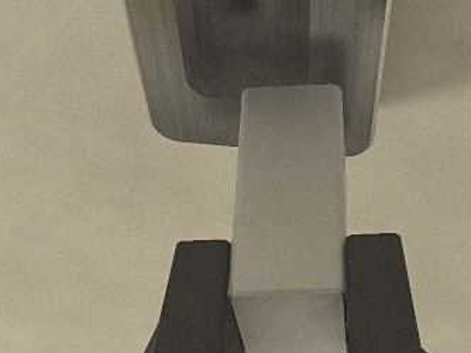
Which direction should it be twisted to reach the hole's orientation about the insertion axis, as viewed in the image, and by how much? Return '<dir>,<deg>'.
clockwise,5.4

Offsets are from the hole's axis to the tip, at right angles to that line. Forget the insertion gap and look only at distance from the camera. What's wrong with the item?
Too far from the camera.

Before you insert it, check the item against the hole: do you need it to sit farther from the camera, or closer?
Closer

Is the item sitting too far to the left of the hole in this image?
No

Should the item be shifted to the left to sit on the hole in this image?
Yes

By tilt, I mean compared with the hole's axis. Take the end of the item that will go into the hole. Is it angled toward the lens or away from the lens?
Away from the lens

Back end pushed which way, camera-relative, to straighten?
Away from the camera.

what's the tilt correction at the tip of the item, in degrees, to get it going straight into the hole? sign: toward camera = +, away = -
+2.0°

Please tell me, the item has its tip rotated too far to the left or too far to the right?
Too far to the left.

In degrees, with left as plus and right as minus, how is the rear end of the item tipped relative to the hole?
-4.6°

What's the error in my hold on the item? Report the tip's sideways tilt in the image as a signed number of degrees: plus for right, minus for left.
-4.6°
